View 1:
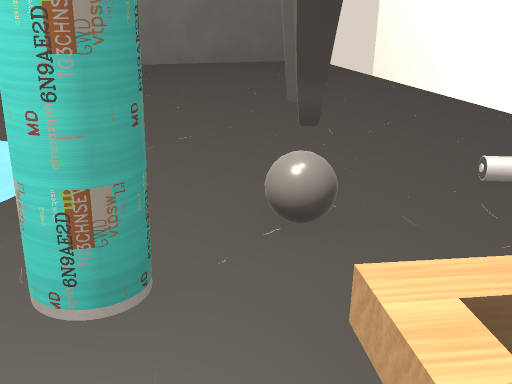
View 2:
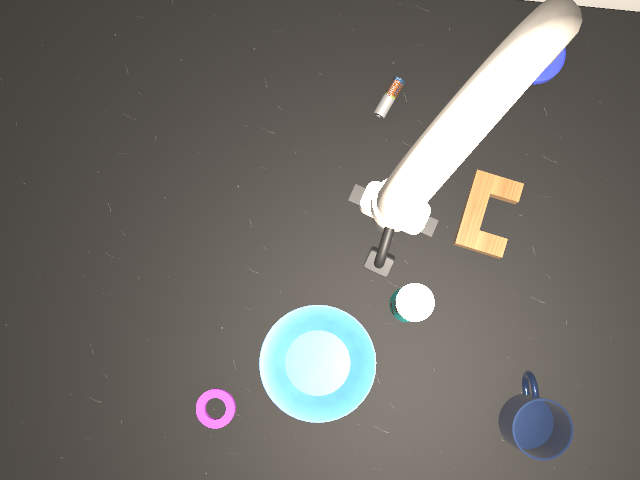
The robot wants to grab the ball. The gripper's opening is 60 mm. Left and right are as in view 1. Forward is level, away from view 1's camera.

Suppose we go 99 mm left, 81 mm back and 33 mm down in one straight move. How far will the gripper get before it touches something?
About 82 mm
